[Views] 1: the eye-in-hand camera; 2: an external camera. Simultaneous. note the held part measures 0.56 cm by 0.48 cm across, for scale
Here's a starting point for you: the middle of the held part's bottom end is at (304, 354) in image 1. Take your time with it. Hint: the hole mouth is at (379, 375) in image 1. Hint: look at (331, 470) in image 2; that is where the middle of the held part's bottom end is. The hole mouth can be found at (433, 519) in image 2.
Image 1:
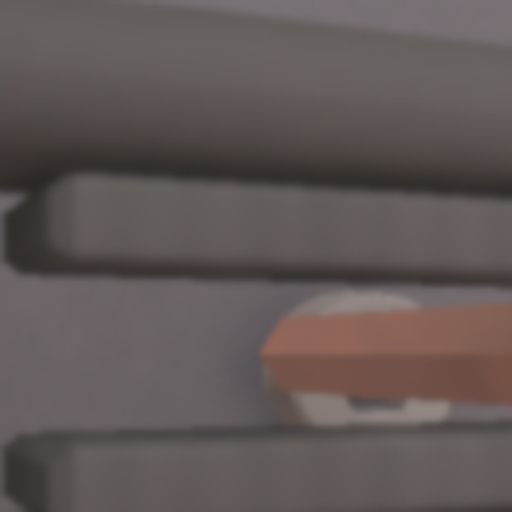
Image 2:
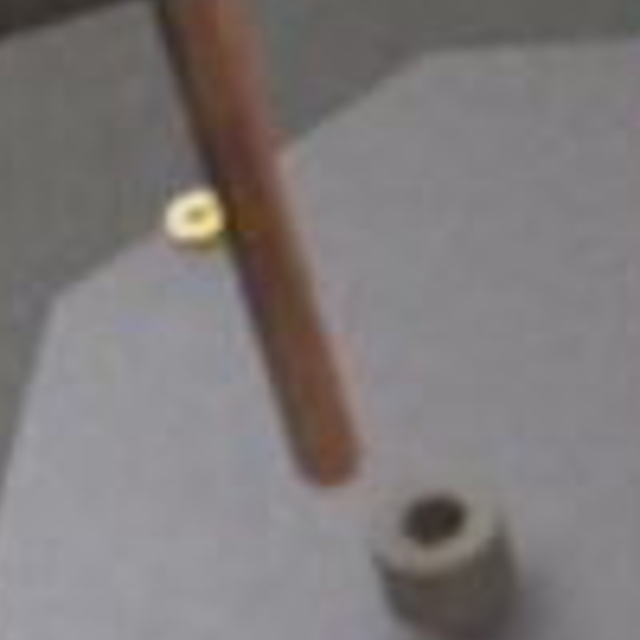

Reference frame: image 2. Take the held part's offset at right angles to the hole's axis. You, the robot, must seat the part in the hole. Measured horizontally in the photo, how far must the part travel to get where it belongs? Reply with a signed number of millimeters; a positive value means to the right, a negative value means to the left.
+7.0 mm
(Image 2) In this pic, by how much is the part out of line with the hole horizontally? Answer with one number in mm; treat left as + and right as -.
+7.0 mm
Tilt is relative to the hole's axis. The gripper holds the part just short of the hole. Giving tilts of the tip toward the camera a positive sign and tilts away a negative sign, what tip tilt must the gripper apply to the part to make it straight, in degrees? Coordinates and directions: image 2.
-3°
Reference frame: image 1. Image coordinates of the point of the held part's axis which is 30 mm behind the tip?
(460, 354)
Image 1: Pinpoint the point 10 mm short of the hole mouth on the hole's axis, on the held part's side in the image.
(424, 383)
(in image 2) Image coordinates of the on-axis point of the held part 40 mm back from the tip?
(217, 96)
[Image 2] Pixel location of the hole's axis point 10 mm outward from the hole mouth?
(411, 438)
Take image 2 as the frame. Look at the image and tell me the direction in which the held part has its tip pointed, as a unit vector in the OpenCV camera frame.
[0.13, 0.77, 0.63]
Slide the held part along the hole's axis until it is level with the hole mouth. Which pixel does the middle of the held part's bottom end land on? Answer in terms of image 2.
(349, 532)
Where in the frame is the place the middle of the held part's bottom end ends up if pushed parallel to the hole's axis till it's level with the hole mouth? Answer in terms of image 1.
(274, 349)
